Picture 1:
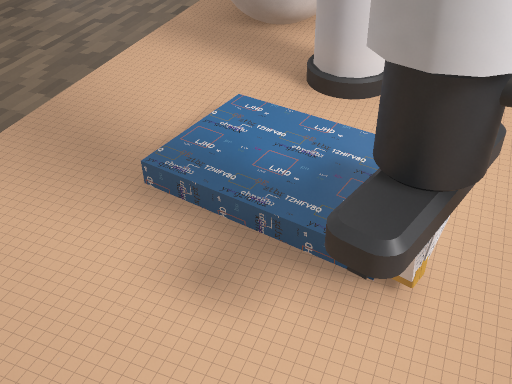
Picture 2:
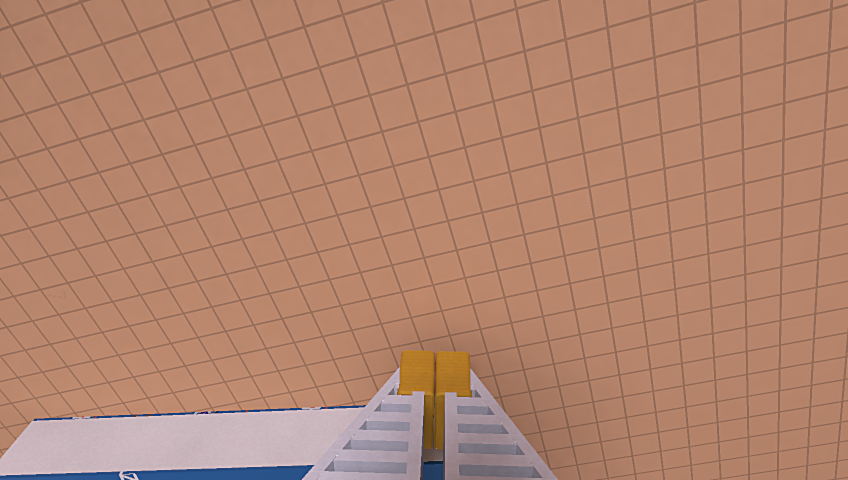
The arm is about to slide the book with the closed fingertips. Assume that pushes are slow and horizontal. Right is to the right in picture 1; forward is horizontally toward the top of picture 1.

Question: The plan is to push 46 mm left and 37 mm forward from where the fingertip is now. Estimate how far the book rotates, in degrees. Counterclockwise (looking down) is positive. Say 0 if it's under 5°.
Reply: -11
